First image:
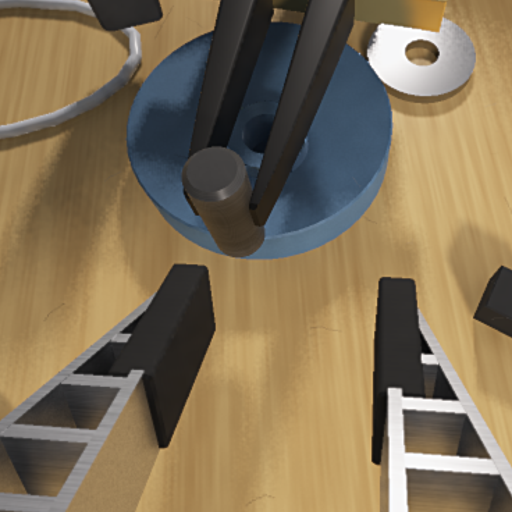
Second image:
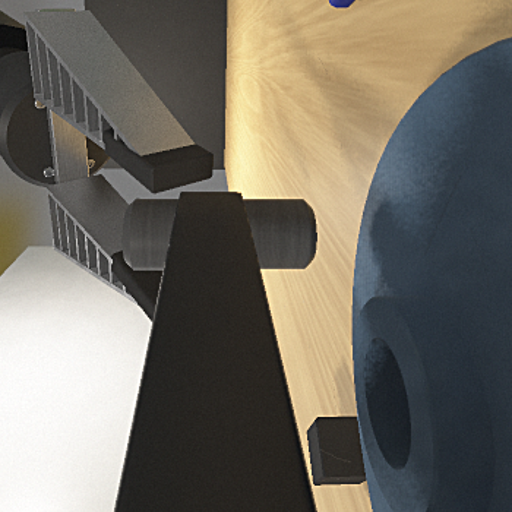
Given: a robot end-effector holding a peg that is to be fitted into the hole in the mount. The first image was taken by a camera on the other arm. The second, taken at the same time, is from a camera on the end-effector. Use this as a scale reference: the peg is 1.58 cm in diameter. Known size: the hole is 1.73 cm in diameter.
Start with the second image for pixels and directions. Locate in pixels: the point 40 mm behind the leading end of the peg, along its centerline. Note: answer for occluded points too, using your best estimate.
(134, 233)
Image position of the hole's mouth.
(384, 399)
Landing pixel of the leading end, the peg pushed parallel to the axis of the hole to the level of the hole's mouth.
(321, 233)
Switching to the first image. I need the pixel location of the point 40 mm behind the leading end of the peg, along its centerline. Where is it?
(213, 173)
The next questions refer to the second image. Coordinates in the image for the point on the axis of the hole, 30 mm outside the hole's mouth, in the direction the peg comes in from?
(181, 405)
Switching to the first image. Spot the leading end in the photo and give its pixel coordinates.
(241, 236)
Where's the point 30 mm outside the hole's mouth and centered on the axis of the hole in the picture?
(253, 76)
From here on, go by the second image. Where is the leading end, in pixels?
(310, 233)
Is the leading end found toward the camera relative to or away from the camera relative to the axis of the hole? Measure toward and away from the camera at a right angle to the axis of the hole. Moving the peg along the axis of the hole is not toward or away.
Away
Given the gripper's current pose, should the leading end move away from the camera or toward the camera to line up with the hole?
Toward
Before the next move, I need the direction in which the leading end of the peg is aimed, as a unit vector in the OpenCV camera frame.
[1.00, 0.01, 0.06]
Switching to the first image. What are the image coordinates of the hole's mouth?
(266, 133)
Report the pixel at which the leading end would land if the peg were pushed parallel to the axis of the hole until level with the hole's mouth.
(242, 239)
